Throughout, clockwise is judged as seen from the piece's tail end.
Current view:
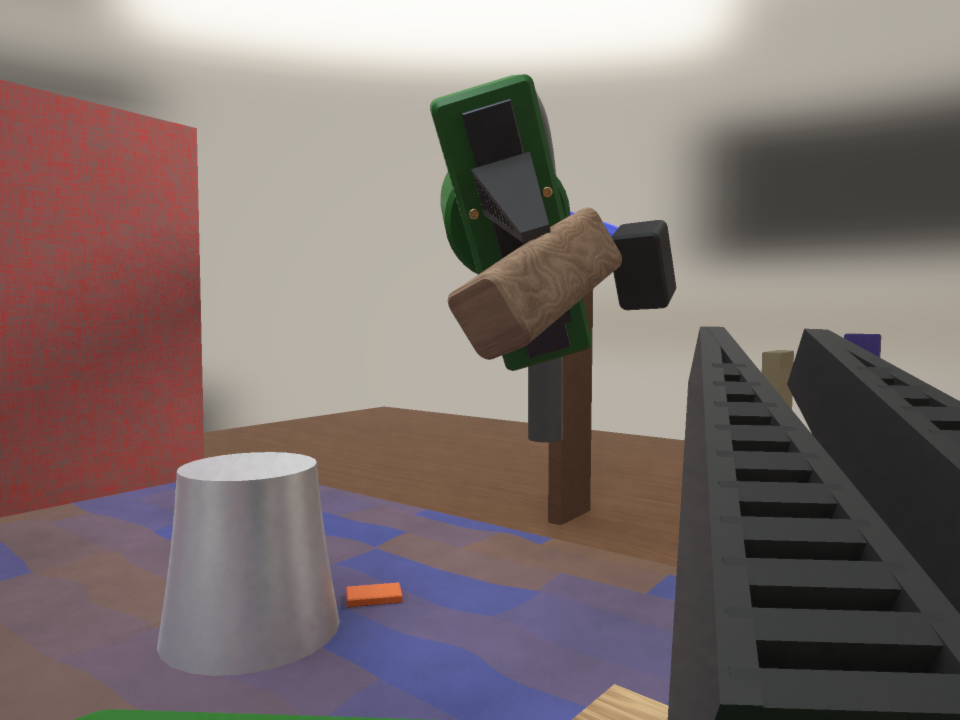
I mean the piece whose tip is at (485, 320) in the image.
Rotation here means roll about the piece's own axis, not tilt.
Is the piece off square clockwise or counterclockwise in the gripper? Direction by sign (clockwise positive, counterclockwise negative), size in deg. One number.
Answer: 20
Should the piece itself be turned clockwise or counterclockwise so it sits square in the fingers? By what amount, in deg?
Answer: 20 deg counterclockwise
